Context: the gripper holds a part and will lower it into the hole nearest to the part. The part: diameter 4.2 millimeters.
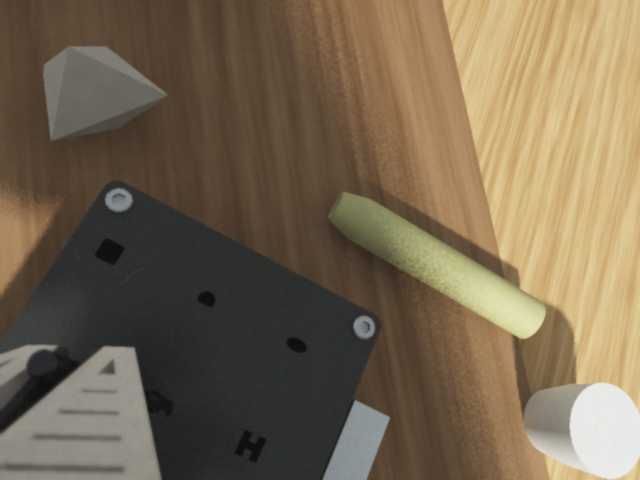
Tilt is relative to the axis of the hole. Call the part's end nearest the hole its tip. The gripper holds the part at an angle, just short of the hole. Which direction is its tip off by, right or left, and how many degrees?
Right, 16.5 degrees
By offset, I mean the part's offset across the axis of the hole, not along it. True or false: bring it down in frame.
False
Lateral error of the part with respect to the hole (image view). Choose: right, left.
Right
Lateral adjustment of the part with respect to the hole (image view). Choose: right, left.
Left
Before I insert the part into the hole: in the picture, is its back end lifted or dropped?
Lifted
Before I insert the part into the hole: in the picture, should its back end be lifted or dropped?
Dropped
